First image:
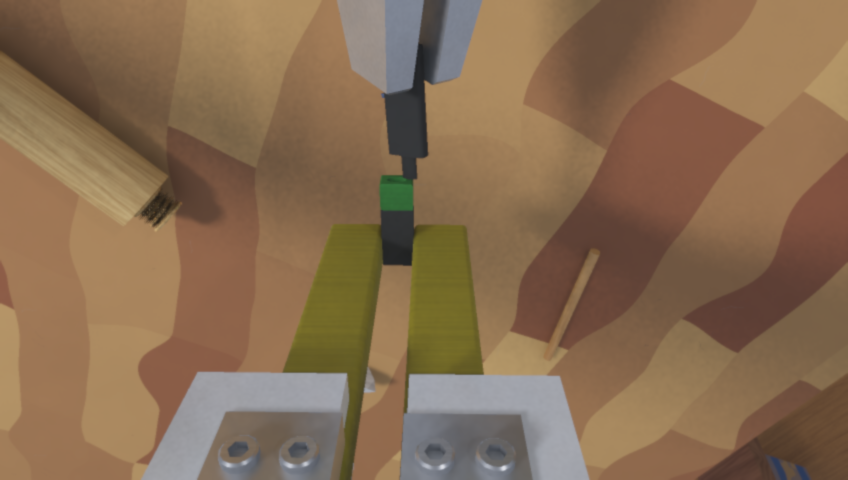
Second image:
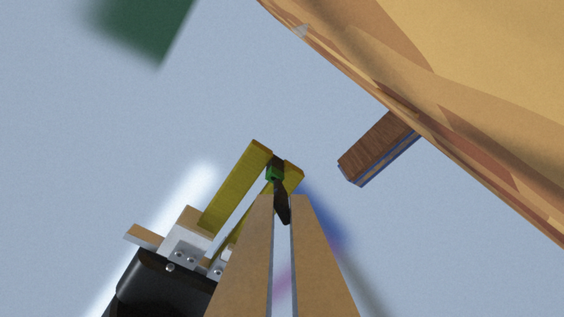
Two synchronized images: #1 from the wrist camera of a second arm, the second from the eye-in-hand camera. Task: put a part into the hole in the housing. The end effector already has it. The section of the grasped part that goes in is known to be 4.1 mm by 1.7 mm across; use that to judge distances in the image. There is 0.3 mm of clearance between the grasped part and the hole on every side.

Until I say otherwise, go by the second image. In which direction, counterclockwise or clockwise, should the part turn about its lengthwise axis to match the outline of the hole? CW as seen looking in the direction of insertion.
counterclockwise
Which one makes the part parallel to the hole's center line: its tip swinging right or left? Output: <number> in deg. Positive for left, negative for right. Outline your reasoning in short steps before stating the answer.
Tip at x=280, y=182
30 mm back along its center line: x=282, y=213
If it were straight, that would be at x=280, y=221
The difference has a component of 1.3 px right
At about 2.65 px/mm, that's 1.3 / 2.65 = 0.5 mm
Its rear end leans asin(0.5 / 30) = 1° that way, so its tip points left
=> -1
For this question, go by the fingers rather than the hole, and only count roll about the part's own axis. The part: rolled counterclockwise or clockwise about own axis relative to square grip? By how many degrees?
counterclockwise, 26°
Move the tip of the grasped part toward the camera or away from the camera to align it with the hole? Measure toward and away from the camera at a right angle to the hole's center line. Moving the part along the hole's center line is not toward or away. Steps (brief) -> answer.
The second image: tip at x=280, y=182, hole at x=274, y=179
The first image: tip at x=410, y=178, hole at x=396, y=179
Let g be the gap along the axis, d the offset away from the second image's camera, and s the offset to the right in the second image
s ≈ 2.7 mm
In the second image it looks 1.7 mm out along the axis: 0.48 g + 0.88 d - 0.02 s = 1.7
In the first image it looks 0.3 mm out along the axis: 0.89 g - 0.39 d + 0.23 s = 0.3
Solving: g = 0.4 mm, d = 1.8 mm
=> toward
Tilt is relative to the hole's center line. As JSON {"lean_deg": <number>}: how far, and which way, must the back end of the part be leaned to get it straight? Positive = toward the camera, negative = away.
{"lean_deg": -7}
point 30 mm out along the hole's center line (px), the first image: x=393, y=52
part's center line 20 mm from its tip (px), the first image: x=404, y=94
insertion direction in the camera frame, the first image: [0.00, 0.83, 0.55]
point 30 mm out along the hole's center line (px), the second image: x=273, y=217
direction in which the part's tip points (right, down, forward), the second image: [-0.03, -0.28, 0.96]
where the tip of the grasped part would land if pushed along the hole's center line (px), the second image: x=280, y=182
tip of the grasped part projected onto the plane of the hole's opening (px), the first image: x=410, y=179
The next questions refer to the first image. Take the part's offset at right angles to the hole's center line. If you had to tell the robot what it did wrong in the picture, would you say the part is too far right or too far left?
I'd say it's too far right.
